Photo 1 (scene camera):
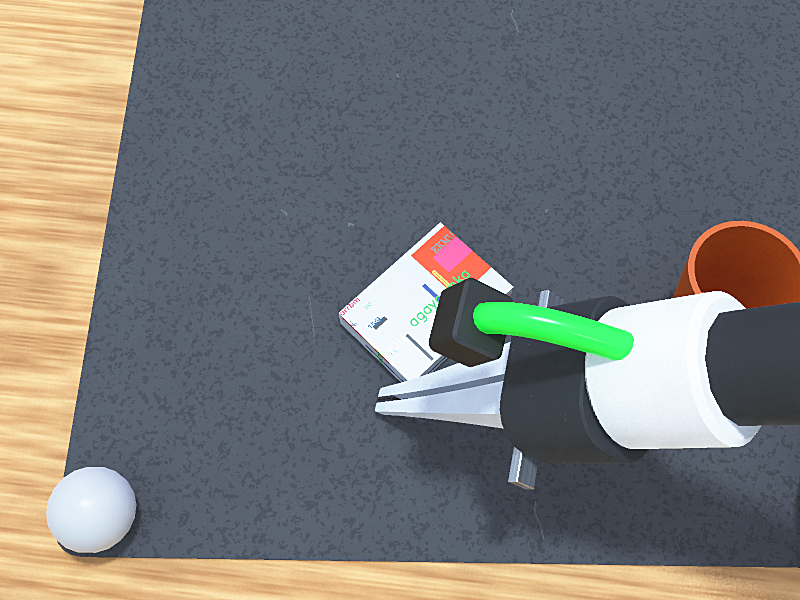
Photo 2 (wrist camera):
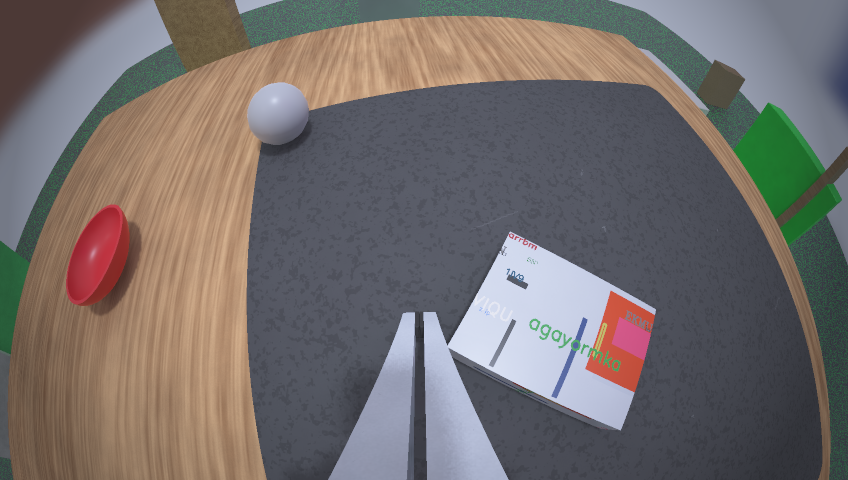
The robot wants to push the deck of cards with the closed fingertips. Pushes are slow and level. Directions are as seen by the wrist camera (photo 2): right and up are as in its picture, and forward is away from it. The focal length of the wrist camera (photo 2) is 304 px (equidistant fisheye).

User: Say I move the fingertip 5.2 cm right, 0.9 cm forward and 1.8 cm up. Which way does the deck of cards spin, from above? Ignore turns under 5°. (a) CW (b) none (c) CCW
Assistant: a

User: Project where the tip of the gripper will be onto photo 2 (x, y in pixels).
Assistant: [521, 276]

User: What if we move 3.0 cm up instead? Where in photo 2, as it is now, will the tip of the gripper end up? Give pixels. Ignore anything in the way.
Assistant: [419, 253]
